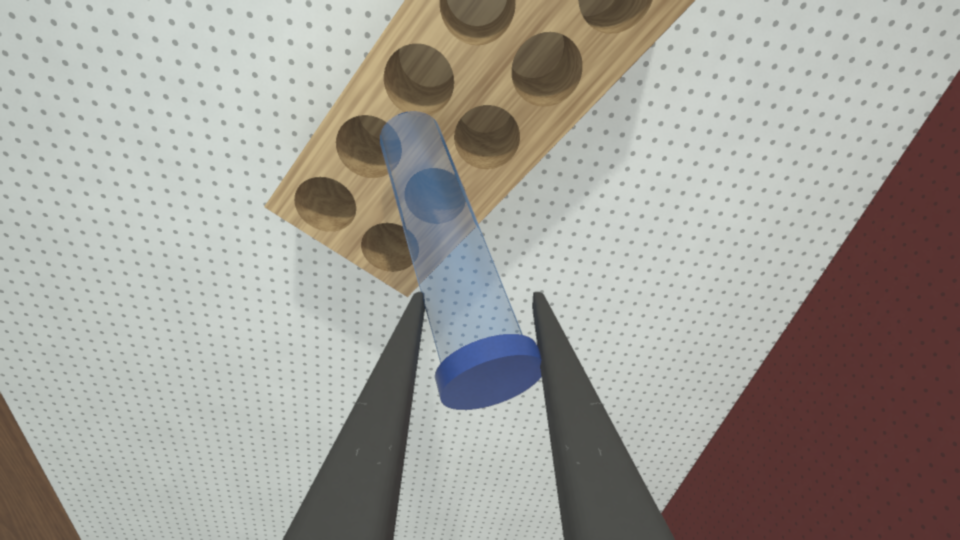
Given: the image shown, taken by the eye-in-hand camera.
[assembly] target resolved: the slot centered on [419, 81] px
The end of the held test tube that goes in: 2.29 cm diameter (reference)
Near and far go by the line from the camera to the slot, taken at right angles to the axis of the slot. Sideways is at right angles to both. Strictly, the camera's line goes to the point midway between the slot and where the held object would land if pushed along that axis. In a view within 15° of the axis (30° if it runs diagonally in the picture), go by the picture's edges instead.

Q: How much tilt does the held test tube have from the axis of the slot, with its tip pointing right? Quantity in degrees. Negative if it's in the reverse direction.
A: -22

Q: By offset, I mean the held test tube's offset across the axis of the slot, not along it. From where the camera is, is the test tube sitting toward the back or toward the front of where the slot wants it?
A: back

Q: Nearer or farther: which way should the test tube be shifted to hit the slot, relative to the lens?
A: Nearer

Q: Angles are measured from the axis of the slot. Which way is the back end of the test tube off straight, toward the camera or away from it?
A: Away from the camera, by 10°.

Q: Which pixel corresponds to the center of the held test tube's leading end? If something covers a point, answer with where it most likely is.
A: (410, 136)

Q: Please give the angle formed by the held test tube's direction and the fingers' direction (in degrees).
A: 24

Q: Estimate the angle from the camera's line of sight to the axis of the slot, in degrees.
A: 15

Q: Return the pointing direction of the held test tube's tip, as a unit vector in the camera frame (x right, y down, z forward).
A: [-0.28, -0.76, 0.59]

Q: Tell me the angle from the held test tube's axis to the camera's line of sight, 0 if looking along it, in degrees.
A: 38

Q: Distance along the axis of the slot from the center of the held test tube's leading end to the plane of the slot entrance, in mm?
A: Hard to tell from nearly end-on: roughly 0 to 19 mm. A side view would settle it.

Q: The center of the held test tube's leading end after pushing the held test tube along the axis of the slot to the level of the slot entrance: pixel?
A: (413, 126)

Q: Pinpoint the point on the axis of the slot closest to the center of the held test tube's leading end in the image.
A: (415, 89)
